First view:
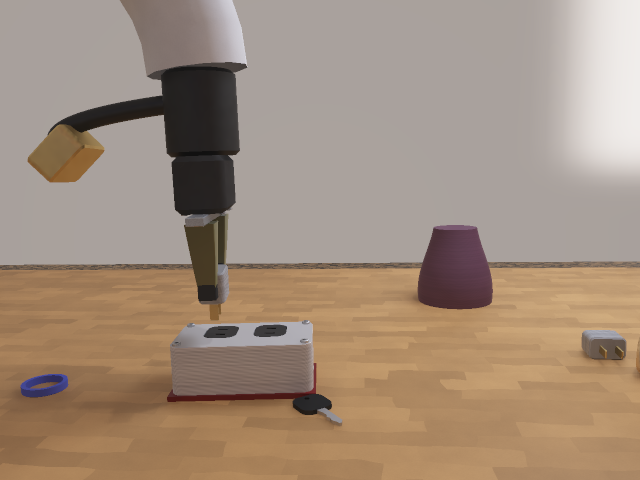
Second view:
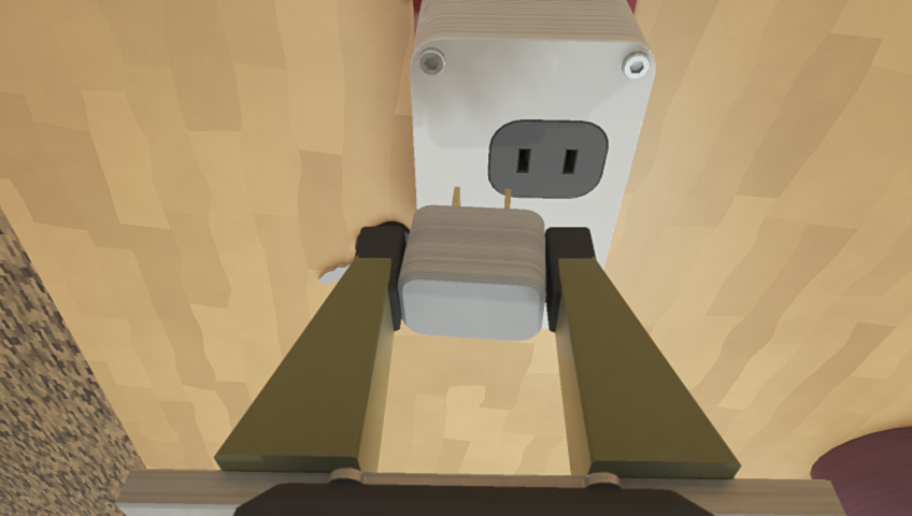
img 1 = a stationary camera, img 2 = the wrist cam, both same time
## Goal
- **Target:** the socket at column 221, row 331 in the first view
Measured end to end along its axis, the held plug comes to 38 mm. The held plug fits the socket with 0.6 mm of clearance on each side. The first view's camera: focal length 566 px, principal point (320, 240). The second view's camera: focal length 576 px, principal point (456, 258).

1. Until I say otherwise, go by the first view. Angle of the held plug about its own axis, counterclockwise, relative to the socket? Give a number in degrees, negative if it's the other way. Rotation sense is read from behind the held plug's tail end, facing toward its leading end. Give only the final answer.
+2
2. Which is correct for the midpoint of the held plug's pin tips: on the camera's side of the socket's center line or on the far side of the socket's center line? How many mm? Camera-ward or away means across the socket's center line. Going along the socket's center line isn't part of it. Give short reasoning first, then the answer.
The first view: leading end at (215, 317), socket at (221, 331)
The second view: leading end at (482, 196), socket at (546, 161)
Let g be the gap along the axis, d the offset away from the first view's camera, and s the offset to the right in the first view
s ≈ -3.8 mm
In the first view it looks 11.3 mm out along the axis: 0.96 g + 0.29 d = 11.3
In the second view it looks -17.1 mm across the axis (right is positive): 1.0 d - 0.05 s = -17.1
Solving: g = 17.0 mm, d = -17.3 mm
Answer: Camera's side, 17.3 mm
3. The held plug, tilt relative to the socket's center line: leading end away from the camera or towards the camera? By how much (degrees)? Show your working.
If it were straight, the held plug would be seen about 75° from end-on
It's seen about 71° from end-on
Its tail end leans 75 - 71 = 4° towards the camera, so its leading end points away from the camera
Answer: Away, 4°
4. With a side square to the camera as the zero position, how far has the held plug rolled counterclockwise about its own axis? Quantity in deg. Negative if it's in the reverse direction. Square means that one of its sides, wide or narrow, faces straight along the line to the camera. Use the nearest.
-10
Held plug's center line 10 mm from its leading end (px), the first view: (215, 304)
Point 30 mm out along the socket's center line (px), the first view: (219, 295)
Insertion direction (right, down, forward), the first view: [0.03, 0.99, 0.14]
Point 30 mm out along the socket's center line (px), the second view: (557, 234)
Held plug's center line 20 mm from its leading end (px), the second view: (476, 250)
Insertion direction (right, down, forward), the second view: [0.03, -0.70, 0.72]
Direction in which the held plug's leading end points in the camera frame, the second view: [0.10, -0.69, 0.71]
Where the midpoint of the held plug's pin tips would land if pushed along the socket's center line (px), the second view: (482, 158)
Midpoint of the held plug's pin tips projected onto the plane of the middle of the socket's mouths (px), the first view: (217, 338)
